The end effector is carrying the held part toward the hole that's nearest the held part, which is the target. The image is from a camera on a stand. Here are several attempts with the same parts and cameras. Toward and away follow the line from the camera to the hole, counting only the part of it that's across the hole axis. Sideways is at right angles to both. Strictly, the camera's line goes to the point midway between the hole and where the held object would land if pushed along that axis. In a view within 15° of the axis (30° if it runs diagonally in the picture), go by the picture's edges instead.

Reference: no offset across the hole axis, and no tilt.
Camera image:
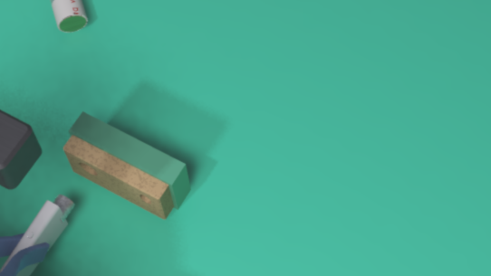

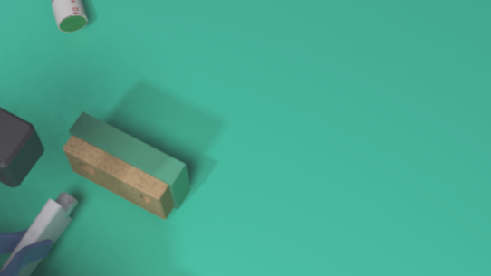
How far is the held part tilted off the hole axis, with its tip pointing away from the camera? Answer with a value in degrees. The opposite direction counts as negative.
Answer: -5
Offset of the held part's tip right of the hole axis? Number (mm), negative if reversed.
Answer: 0.5
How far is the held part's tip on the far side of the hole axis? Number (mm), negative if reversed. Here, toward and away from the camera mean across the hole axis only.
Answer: 1.3
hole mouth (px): (88, 169)

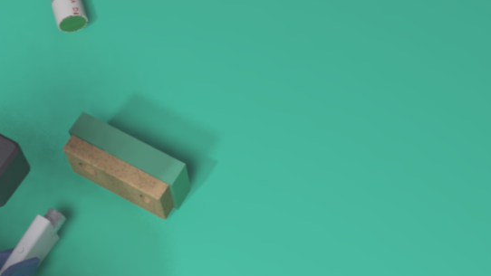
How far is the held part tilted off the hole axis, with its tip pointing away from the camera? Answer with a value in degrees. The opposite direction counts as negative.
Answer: 0
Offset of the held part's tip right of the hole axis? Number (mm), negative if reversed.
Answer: 0.3
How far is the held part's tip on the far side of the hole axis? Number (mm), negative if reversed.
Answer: -0.2
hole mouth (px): (88, 169)

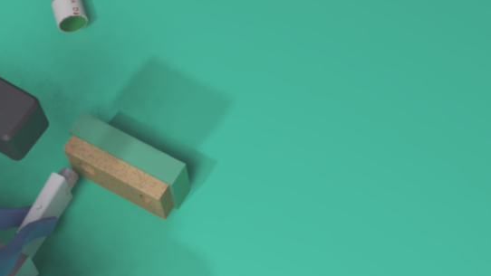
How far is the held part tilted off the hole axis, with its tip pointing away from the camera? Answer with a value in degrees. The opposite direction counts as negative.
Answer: 3
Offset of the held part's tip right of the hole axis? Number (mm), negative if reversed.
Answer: -6.9
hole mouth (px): (88, 169)

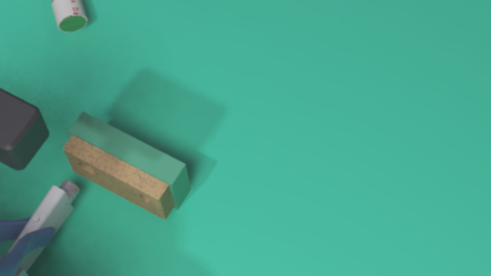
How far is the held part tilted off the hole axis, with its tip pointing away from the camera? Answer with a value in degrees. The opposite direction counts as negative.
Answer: 0
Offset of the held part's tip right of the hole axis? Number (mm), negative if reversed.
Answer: -2.2
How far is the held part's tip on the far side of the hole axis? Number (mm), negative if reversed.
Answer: 5.1
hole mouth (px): (88, 169)

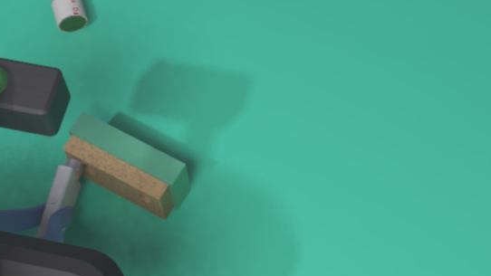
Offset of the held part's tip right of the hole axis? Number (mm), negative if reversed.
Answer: -8.1
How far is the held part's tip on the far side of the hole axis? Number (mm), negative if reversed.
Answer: -1.3
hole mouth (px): (88, 169)

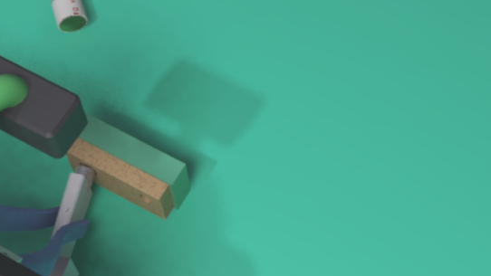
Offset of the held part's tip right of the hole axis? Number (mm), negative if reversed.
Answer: -0.9
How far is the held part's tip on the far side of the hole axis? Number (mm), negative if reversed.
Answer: -1.8
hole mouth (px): (88, 169)
